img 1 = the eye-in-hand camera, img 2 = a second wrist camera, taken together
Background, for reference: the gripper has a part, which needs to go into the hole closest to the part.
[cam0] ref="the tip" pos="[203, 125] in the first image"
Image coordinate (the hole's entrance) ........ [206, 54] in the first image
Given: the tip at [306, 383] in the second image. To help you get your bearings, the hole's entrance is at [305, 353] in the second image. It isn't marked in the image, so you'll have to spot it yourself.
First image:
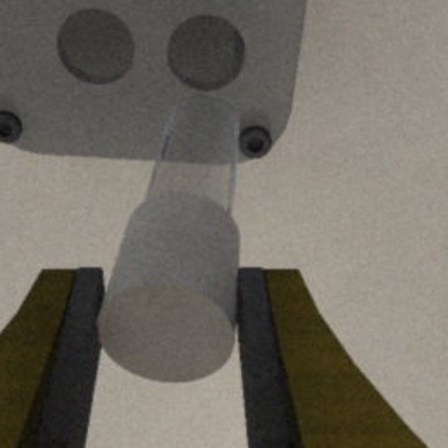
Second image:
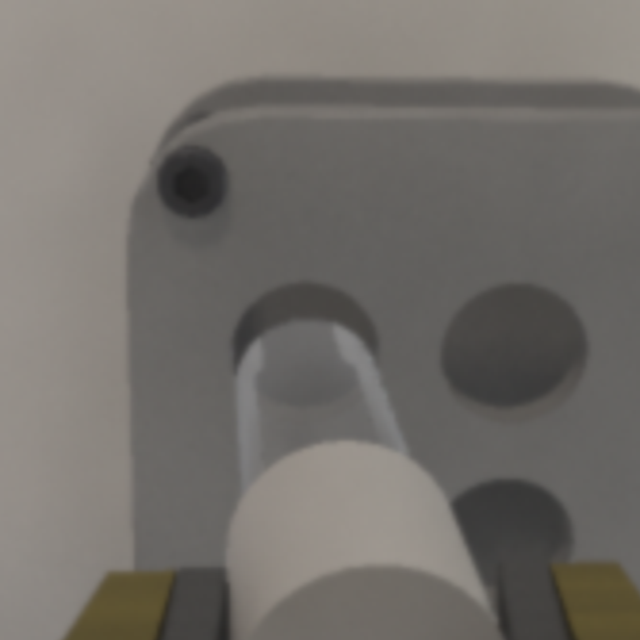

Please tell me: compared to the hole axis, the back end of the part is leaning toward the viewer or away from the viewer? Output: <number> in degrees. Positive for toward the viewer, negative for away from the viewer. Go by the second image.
1.2
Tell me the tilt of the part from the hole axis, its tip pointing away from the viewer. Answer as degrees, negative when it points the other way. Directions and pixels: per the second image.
1.2
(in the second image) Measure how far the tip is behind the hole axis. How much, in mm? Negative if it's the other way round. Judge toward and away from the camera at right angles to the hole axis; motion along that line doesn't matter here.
-4.0
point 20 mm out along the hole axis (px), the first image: [202, 107]
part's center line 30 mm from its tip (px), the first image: [178, 264]
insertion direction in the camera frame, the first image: [0.05, -0.55, 0.83]
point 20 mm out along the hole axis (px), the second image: [310, 450]
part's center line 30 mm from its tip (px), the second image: [350, 585]
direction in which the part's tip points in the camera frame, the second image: [-0.10, -0.26, 0.96]
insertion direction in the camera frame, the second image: [-0.04, -0.28, 0.96]
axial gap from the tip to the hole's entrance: 17.3 mm
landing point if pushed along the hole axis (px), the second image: [302, 308]
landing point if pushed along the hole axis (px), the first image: [206, 77]
